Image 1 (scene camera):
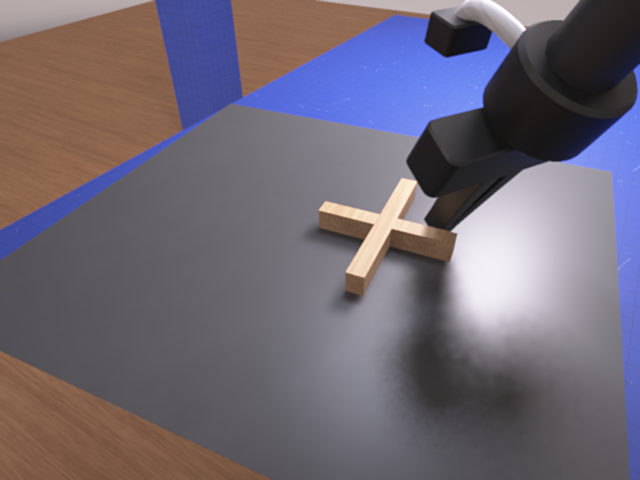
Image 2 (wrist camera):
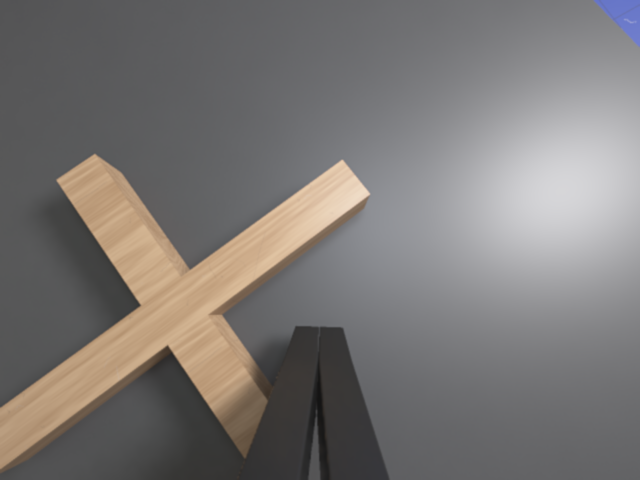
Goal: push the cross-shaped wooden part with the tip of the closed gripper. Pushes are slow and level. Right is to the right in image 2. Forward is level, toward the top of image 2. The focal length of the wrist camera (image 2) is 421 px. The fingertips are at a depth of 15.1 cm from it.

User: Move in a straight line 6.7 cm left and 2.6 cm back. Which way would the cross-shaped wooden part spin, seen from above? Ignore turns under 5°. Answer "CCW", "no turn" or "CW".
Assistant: CW

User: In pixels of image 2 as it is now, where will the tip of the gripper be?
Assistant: (123, 432)

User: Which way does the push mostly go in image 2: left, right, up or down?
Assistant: left

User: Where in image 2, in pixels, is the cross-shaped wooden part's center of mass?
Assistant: (184, 310)
